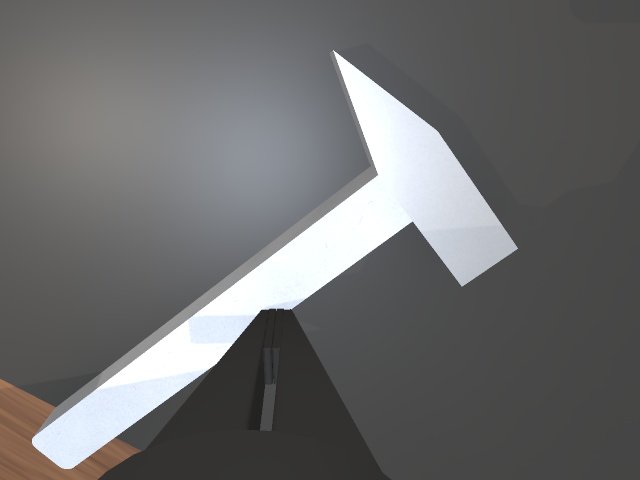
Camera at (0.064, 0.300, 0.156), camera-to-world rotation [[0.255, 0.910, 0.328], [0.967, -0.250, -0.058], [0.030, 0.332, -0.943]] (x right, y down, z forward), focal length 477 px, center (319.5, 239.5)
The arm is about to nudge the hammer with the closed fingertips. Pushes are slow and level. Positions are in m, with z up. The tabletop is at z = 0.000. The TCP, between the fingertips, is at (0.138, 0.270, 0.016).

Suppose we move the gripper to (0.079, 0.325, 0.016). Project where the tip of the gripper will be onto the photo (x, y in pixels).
(406, 103)

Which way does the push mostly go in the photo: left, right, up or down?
up

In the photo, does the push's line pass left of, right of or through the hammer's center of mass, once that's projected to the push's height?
Left of it

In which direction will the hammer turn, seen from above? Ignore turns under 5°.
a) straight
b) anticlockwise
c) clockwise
c

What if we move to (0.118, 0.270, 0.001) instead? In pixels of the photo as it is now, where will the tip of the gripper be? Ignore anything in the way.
(263, 254)

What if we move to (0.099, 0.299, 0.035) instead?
(339, 208)

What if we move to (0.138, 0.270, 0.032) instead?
(274, 350)

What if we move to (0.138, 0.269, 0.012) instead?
(275, 319)
